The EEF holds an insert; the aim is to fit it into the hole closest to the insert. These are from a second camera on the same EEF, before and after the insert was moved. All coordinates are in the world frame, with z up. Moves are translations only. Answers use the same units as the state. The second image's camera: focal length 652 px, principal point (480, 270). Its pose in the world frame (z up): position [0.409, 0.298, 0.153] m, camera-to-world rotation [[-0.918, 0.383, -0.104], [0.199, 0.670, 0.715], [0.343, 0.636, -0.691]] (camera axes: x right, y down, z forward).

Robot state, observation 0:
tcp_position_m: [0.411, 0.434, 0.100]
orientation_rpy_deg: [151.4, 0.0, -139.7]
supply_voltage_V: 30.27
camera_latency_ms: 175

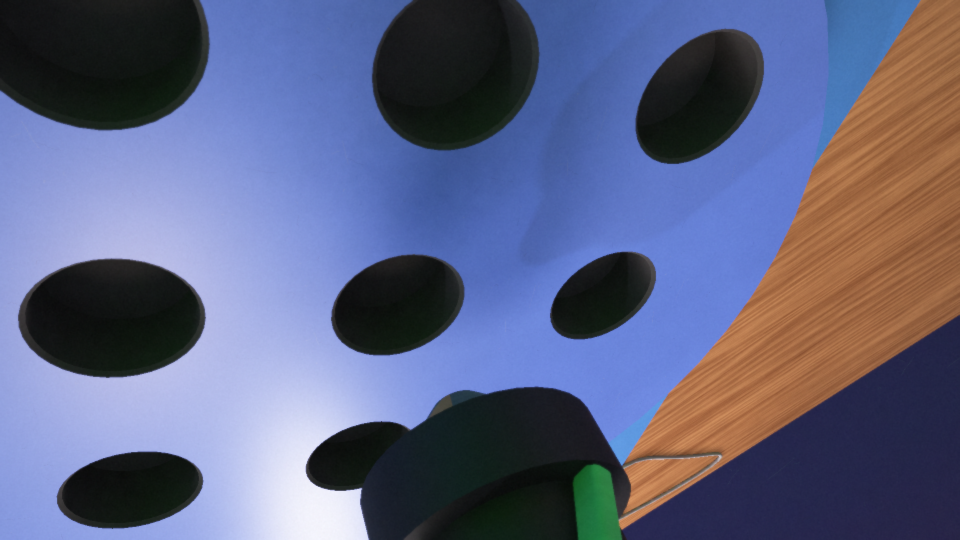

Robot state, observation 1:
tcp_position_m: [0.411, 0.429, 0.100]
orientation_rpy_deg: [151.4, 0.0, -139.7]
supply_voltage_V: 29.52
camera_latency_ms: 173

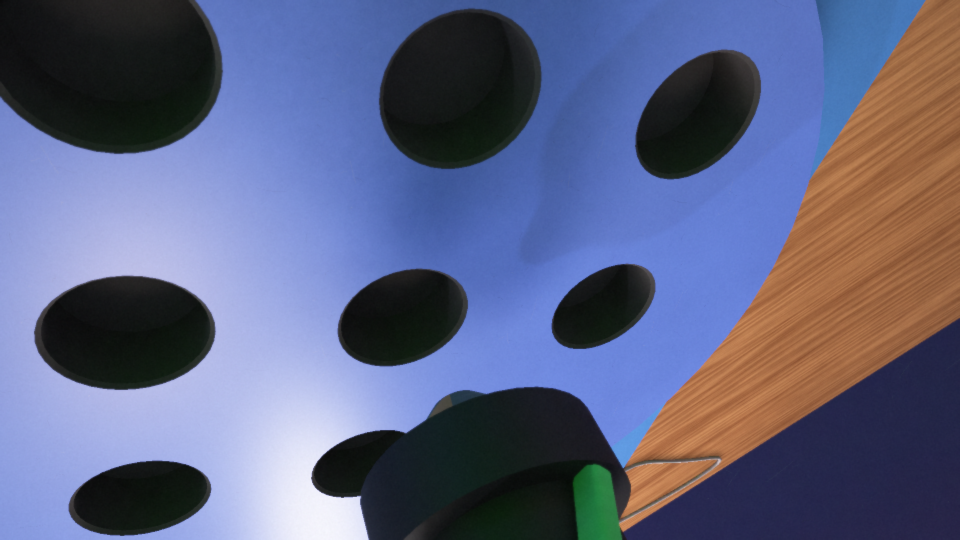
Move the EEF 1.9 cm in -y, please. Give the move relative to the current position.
[0.000, -0.019, 0.000]
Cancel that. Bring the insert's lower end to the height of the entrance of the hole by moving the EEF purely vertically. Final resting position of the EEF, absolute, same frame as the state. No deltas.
[0.411, 0.429, 0.079]
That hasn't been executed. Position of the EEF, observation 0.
[0.411, 0.434, 0.100]
